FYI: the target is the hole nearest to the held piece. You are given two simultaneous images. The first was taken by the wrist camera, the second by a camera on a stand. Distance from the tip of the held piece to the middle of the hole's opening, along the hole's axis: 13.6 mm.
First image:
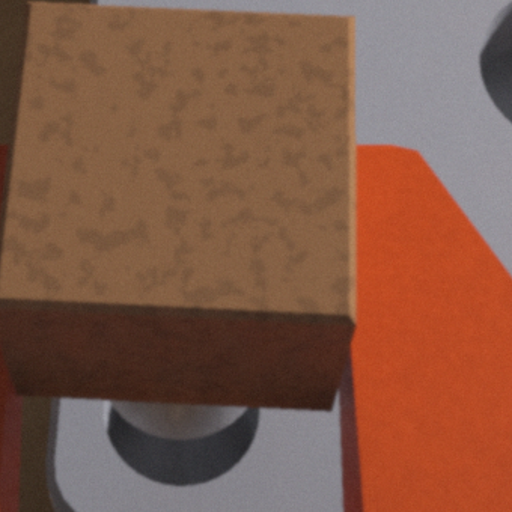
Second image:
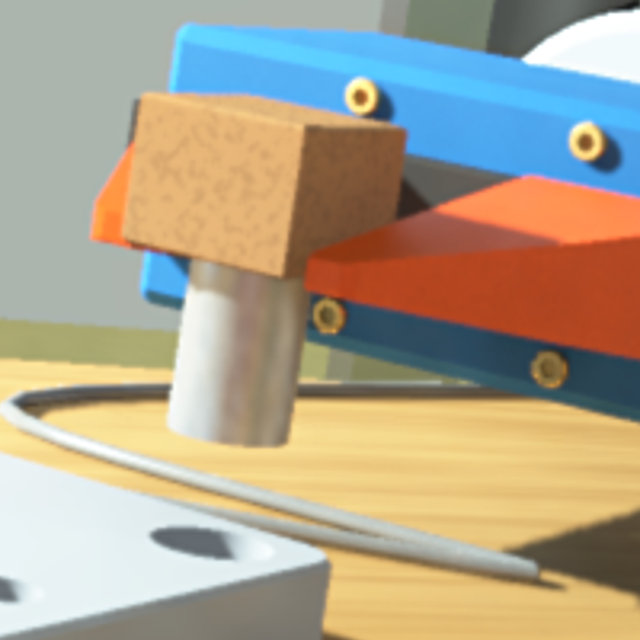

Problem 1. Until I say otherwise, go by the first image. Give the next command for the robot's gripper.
It's lined up and straight, so push it straight in.
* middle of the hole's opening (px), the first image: [181, 409]
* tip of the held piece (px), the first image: [180, 359]
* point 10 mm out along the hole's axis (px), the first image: [181, 373]
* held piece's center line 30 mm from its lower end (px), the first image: [181, 211]
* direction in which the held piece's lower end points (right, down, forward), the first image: [0.00, 0.47, 0.88]
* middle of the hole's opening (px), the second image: [211, 543]
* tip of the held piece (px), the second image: [228, 433]
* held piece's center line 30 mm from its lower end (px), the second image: [265, 186]
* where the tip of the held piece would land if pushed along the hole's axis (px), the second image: [211, 543]
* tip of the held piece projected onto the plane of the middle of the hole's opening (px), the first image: [180, 409]
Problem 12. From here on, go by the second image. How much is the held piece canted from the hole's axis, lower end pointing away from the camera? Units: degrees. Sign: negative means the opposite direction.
0
